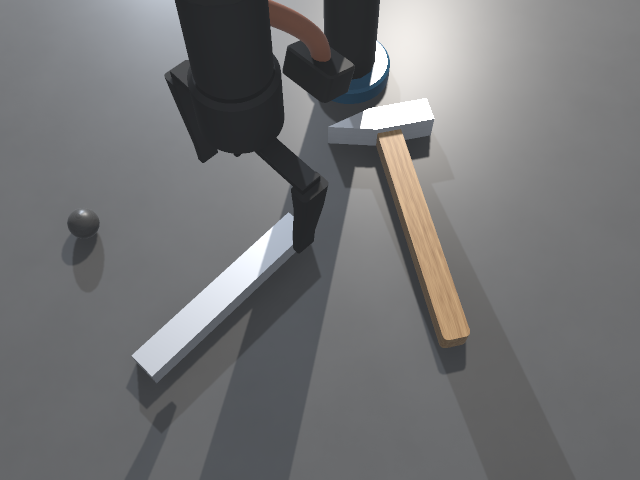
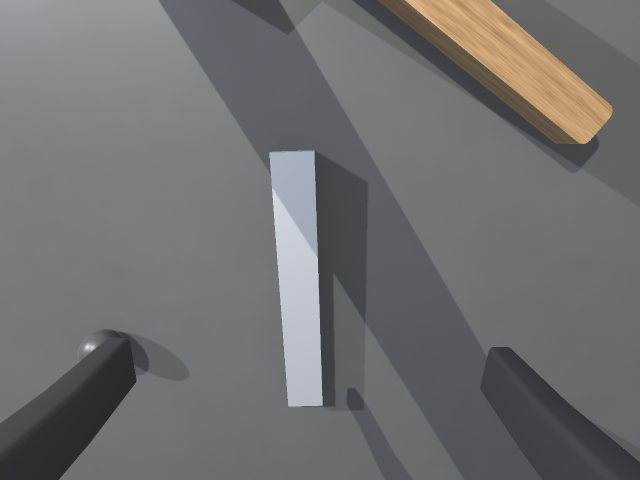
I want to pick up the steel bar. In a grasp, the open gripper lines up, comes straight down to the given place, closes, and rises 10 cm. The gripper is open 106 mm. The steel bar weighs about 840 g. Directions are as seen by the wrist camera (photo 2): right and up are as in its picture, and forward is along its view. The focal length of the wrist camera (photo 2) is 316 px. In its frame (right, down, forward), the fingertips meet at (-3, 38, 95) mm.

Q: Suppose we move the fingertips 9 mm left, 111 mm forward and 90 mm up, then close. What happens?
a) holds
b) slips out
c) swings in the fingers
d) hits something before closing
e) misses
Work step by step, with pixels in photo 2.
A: Open fingertips: (220, 156) and (383, 162)
Their height above the table: 9 mm
Way in: clear.
The fingers overlap it by 10 mm from their tips.
Width at the pads: 28 mm
Once gripped, the pads press on it head-on.
Weight: about 840 g
Center of mass: (300, 289), 94 mm horizontally from the middle of where it's gripped
That's more twist than the pads can resist.
Answer: c

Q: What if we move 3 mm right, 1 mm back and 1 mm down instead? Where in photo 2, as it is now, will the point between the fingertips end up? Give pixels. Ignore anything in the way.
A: (320, 371)

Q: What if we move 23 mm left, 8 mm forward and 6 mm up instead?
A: (242, 336)

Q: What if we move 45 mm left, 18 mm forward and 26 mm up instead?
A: (188, 273)

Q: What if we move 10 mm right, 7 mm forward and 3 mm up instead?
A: (342, 346)

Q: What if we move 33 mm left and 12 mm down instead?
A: (200, 404)

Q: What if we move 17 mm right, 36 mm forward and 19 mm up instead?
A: (354, 285)

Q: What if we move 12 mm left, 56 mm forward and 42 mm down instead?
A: (288, 407)
